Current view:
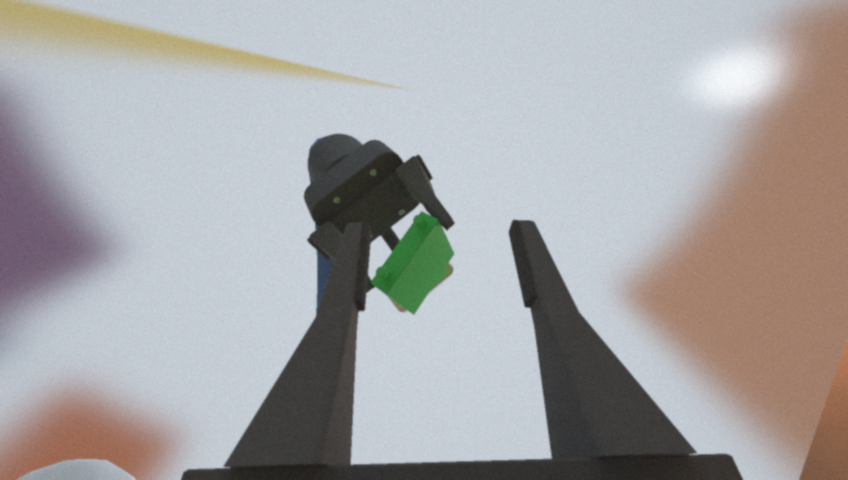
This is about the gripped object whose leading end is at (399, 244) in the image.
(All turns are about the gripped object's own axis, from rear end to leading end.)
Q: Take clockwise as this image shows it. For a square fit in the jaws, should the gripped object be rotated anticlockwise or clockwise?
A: Clockwise
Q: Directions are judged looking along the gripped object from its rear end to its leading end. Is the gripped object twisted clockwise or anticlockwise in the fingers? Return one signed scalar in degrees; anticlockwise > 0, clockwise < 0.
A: -19
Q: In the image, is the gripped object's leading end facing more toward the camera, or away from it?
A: Toward
